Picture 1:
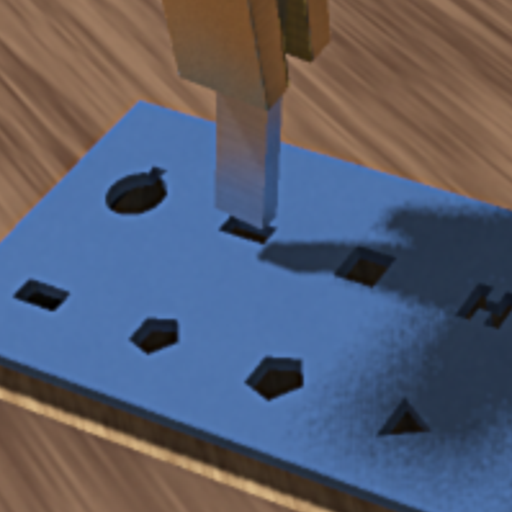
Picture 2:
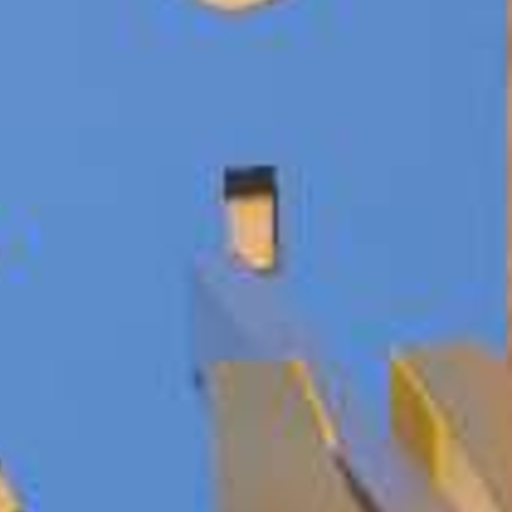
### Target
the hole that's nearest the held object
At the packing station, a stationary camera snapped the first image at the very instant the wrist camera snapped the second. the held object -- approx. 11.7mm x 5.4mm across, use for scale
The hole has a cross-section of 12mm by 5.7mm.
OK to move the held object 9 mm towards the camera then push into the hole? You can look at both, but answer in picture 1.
Not yet. That move goes the wrong way. Tilt the held object's tail end 13 deg left, pivoting on its tip. Shift the held object 9 mm away from the camera. Then guide it straight in.
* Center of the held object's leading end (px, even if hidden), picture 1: [245, 213]
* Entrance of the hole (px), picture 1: [247, 229]
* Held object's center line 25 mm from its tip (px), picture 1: [248, 117]
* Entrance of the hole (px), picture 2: [252, 221]
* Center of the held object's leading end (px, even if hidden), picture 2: [212, 304]
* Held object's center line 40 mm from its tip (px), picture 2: [335, 468]
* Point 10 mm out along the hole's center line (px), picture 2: [264, 235]
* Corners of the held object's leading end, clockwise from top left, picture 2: [190, 258], [233, 252], [235, 349], [193, 355]
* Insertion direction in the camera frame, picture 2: [0.02, -0.28, 0.96]
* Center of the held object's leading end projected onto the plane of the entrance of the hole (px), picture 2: [200, 284]
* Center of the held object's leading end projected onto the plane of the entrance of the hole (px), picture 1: [257, 255]

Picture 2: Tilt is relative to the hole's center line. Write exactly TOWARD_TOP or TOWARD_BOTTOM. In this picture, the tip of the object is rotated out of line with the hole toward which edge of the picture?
TOWARD_TOP

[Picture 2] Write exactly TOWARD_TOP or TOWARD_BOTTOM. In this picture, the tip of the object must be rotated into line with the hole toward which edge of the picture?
TOWARD_BOTTOM

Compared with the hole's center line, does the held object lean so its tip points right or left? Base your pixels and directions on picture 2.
Left
